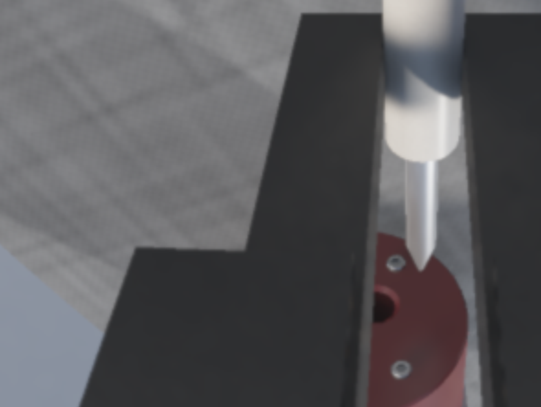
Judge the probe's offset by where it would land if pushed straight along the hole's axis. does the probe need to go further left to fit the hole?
yes
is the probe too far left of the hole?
no
